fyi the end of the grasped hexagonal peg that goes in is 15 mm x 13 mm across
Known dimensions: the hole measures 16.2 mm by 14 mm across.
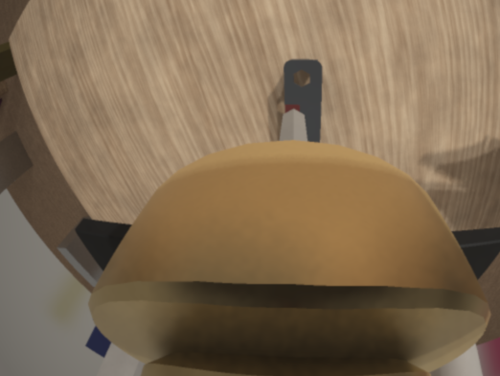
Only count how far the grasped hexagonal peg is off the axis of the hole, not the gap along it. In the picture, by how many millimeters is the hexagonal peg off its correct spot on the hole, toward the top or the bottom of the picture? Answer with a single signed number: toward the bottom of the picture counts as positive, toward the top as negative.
+14.8 mm

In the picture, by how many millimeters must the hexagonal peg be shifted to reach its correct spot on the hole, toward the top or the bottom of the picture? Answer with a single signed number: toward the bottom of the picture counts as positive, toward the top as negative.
-14.8 mm

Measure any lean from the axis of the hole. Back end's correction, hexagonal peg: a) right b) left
b
